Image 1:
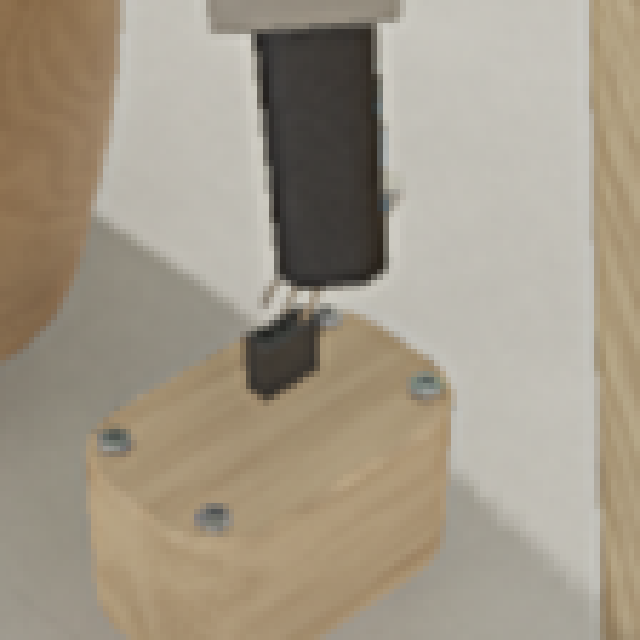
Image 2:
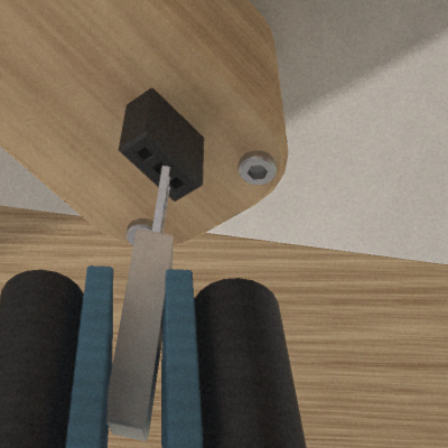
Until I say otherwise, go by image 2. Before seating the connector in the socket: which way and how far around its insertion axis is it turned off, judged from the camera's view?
clockwise 43°
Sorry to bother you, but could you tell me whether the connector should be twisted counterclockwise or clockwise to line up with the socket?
Counterclockwise
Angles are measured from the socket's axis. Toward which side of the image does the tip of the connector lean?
Right
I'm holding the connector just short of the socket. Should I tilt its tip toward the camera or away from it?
Away from the camera.
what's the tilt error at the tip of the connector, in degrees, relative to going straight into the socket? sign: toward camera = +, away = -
+25°
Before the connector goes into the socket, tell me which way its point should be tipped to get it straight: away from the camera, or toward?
Away
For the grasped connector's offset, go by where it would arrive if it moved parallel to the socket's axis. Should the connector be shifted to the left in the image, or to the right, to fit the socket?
It should be shifted to the left.
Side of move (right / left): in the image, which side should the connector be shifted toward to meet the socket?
Left
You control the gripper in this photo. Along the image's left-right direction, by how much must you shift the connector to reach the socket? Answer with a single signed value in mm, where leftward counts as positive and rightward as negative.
+0.7 mm
